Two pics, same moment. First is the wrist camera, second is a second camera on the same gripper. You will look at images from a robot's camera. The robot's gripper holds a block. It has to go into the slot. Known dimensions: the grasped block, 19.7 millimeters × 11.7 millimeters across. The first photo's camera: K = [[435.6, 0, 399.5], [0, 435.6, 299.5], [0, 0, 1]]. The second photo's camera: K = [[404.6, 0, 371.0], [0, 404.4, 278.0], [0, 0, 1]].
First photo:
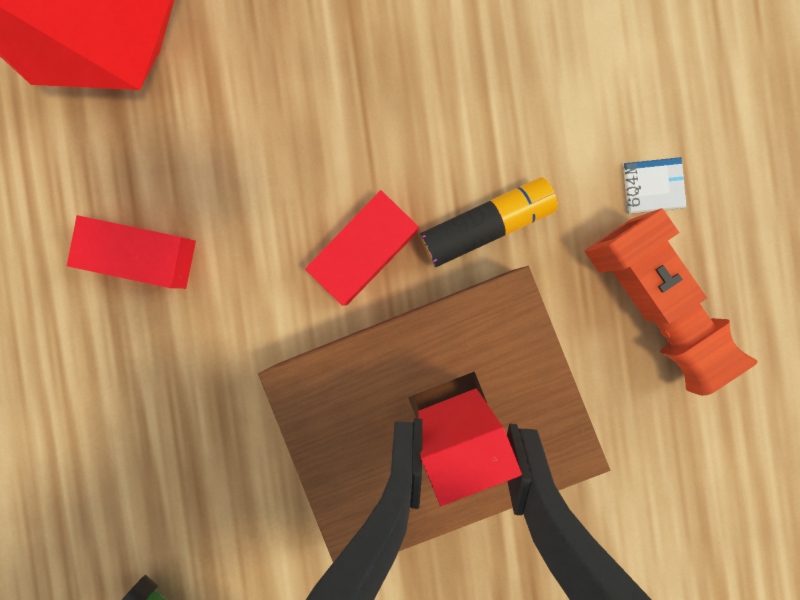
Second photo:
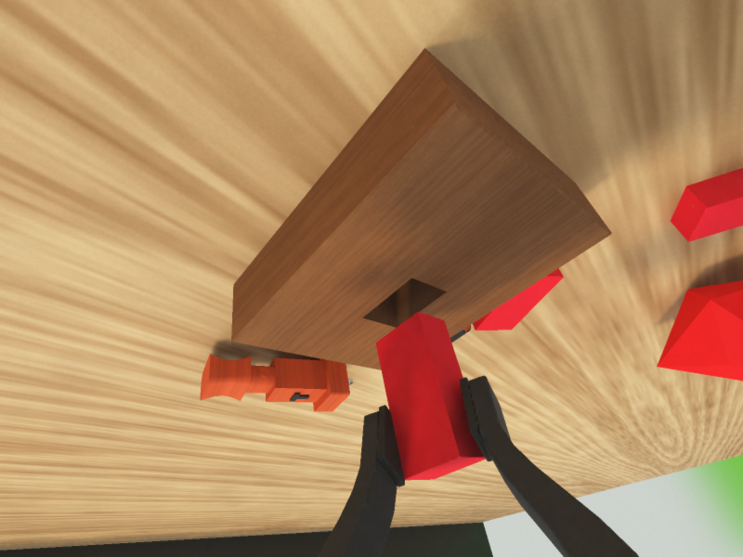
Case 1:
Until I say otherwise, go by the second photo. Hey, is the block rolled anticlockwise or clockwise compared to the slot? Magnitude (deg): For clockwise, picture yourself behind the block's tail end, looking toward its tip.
0°

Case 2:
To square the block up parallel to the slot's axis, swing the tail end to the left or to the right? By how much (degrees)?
0°

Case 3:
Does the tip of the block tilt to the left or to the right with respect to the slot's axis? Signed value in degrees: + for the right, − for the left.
0

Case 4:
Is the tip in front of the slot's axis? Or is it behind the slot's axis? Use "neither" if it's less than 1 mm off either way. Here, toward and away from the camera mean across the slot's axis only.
neither

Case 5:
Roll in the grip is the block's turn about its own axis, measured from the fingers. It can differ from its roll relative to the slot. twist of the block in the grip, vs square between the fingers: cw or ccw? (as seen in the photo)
ccw
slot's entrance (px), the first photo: [450, 406]
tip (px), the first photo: [454, 416]
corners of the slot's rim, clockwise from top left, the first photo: [407, 397], [474, 371], [492, 415], [425, 441]
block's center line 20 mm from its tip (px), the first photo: [461, 436]
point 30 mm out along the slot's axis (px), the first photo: [459, 434]
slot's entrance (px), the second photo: [404, 305]
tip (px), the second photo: [409, 331]
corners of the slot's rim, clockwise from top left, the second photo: [362, 317], [411, 277], [447, 291], [397, 327]
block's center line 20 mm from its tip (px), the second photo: [425, 391]
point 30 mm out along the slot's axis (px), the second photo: [427, 391]
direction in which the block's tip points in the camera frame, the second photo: [-0.17, -0.79, 0.59]
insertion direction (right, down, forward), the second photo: [-0.17, -0.79, 0.59]
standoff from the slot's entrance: 10.2 mm
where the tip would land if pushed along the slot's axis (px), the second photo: [402, 304]
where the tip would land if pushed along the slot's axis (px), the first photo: [451, 408]
